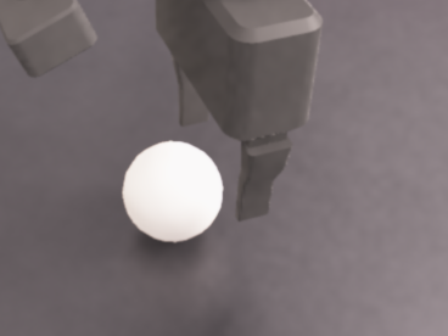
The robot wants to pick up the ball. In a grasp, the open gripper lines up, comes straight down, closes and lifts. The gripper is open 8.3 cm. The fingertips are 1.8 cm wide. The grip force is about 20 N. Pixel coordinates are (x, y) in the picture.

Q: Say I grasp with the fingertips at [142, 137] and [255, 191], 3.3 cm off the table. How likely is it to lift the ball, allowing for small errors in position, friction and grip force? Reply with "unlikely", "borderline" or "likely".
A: borderline
